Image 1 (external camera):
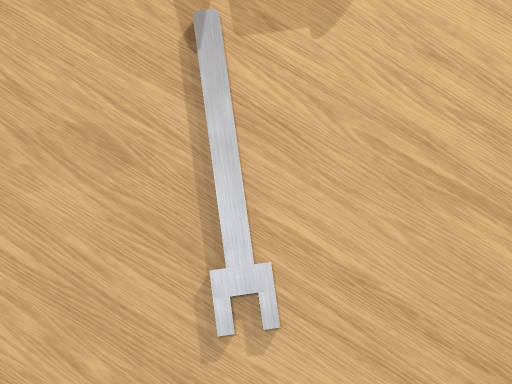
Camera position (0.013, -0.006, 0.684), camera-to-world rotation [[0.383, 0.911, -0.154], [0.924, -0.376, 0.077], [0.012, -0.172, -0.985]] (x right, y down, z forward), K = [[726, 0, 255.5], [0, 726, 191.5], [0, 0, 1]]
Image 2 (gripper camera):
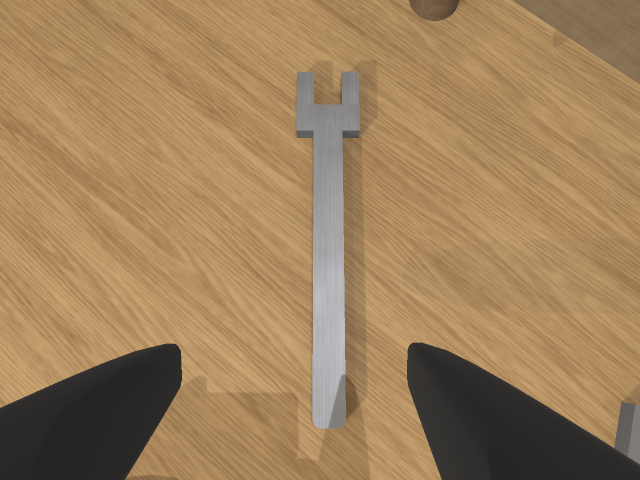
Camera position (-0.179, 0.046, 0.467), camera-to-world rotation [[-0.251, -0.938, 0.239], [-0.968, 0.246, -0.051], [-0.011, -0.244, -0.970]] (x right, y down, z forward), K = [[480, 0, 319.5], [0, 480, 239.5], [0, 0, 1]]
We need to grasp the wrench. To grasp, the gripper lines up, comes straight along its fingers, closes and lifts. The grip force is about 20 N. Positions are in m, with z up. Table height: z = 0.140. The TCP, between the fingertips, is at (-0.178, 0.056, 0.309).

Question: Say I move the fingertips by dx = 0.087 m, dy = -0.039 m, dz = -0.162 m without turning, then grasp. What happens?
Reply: It's held firmly, and lifts cleanly.

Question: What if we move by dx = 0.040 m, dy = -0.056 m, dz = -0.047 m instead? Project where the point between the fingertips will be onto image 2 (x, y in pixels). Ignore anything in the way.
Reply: (402, 240)

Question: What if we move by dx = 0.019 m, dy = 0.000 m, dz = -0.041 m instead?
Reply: (289, 317)

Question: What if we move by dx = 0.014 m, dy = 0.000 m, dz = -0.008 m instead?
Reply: (285, 323)
